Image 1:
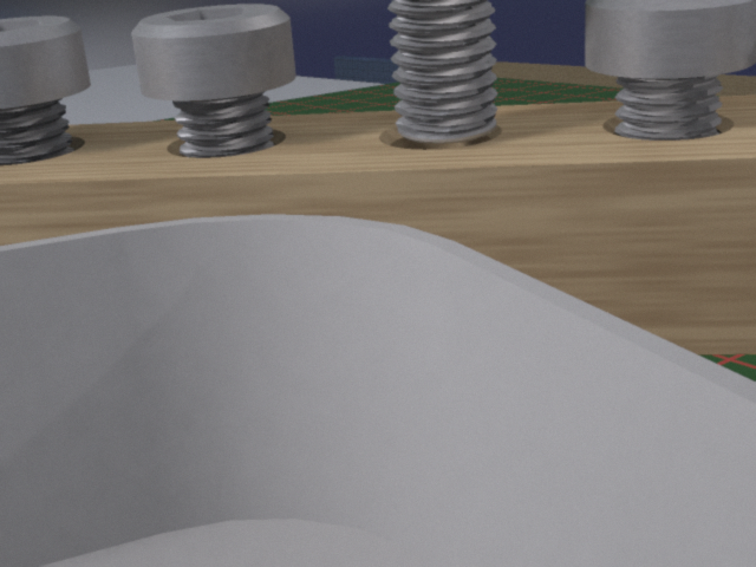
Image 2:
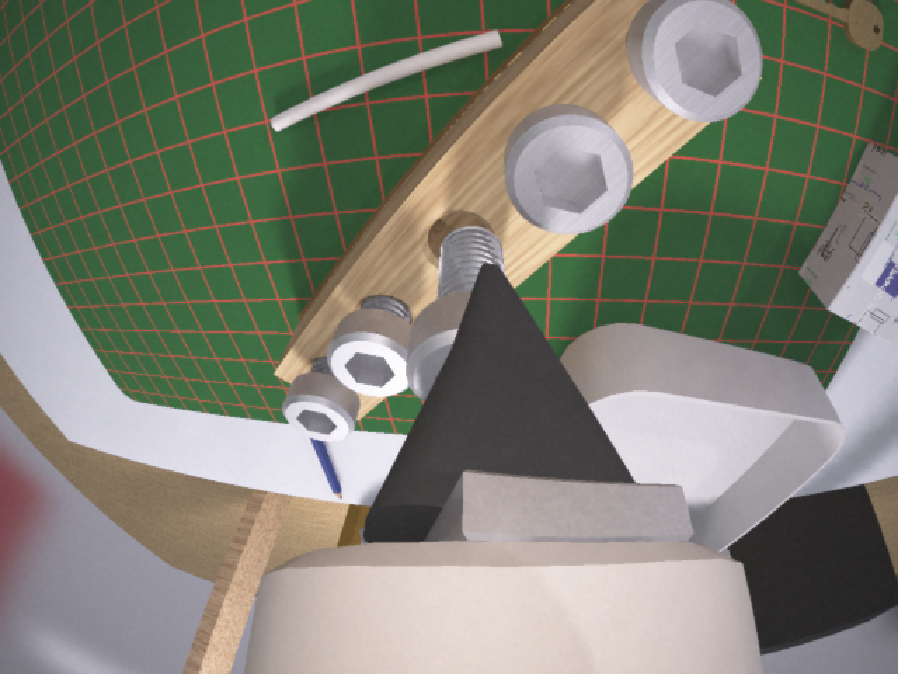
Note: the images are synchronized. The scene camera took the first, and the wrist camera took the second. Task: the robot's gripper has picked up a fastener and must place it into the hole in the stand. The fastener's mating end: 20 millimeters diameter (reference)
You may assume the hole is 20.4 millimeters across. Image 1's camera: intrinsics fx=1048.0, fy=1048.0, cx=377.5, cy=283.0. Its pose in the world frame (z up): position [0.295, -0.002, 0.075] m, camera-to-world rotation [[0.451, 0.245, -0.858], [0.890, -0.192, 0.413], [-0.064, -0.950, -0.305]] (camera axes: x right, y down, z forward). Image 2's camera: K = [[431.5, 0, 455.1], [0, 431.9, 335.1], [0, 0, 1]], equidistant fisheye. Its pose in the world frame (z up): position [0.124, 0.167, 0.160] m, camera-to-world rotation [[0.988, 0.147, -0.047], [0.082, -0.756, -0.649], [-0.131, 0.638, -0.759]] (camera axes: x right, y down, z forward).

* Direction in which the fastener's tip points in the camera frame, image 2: [0.02, -0.70, 0.71]
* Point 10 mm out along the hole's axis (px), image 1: (437, 83)
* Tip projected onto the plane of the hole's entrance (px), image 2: (472, 247)
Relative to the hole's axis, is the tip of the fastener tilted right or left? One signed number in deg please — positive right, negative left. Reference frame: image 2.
-3
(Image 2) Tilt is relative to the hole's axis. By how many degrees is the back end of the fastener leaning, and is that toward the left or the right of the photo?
3°, toward the right.
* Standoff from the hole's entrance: 1.8 mm
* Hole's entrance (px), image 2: (458, 243)
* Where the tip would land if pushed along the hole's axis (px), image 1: (447, 138)
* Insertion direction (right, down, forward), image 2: [0.07, -0.68, 0.73]
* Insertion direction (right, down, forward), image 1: [0.07, 0.93, 0.37]
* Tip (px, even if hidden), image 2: (471, 250)
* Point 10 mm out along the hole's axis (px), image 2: (456, 260)
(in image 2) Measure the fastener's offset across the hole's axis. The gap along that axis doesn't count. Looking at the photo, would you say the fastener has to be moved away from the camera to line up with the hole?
No
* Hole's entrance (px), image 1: (440, 133)
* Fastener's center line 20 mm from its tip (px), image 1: (442, 25)
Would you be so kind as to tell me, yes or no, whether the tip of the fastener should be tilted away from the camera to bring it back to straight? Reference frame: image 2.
Yes
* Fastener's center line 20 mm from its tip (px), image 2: (472, 289)
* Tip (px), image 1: (447, 129)
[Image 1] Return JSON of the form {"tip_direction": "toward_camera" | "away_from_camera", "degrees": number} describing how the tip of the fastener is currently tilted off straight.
{"tip_direction": "away_from_camera", "degrees": 4}
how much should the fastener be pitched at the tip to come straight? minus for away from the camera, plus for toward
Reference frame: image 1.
+4°
